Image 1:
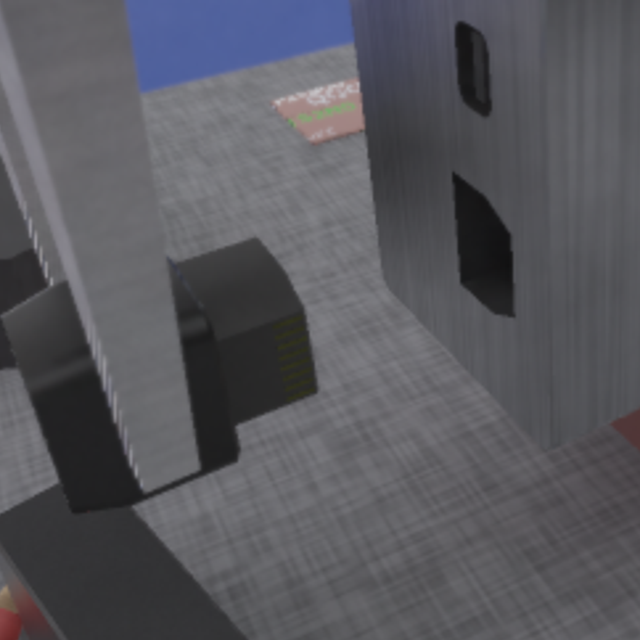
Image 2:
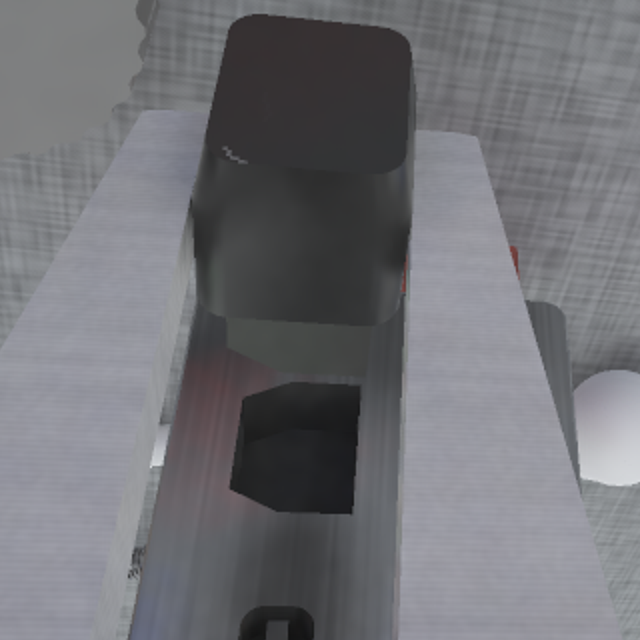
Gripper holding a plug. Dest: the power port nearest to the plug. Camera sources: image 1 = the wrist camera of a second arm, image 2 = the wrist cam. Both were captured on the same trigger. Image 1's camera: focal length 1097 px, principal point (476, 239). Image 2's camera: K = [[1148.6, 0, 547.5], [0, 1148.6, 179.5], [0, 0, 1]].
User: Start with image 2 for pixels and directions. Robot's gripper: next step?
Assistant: It's lined up and straight, so guide it straight in.
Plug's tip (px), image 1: (290, 322)
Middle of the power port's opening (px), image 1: (483, 252)
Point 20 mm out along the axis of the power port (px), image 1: (341, 305)
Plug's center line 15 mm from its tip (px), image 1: (165, 368)
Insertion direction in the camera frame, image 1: [0.86, -0.31, 0.41]
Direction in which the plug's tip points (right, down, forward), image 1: [0.86, -0.31, 0.41]
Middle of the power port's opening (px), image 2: (297, 444)
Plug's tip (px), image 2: (303, 305)
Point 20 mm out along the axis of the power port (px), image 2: (301, 342)
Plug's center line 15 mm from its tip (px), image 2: (308, 204)
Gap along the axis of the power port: 26.5 mm
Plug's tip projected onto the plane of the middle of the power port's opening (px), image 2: (297, 446)
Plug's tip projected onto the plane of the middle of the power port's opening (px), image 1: (483, 250)
